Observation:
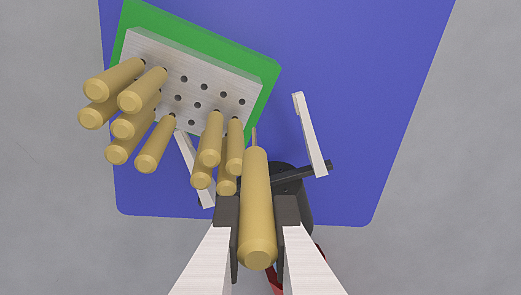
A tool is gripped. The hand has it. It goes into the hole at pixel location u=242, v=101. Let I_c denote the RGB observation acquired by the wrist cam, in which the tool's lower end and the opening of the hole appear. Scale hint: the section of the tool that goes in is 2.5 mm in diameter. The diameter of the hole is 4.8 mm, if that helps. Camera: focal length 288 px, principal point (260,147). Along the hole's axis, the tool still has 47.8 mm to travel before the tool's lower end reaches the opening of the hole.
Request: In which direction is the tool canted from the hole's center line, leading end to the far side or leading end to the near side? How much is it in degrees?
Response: 2° to the far side
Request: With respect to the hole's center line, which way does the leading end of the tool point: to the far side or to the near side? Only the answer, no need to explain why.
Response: Far side
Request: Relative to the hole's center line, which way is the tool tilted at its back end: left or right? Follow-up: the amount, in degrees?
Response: 3° left
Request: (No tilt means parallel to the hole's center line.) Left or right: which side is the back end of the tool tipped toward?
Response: Left
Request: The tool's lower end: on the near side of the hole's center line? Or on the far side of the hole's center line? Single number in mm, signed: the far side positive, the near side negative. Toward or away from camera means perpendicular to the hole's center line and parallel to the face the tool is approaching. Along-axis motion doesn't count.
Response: 1
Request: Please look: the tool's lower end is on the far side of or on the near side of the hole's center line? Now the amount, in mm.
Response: 1 mm to the far side
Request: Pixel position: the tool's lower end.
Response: (253,127)
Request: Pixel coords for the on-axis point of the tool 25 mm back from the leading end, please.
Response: (254,145)
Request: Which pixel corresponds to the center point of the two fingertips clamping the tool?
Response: (256,212)
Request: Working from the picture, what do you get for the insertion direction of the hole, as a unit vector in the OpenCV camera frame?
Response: [-0.09, -0.44, 0.90]
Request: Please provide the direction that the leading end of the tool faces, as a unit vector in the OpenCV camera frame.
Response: [-0.03, -0.41, 0.91]
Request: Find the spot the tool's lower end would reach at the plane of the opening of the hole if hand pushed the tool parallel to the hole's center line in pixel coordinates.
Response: (249,101)
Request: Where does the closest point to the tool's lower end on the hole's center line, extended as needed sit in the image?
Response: (244,127)
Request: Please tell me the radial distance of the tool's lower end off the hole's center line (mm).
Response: 5
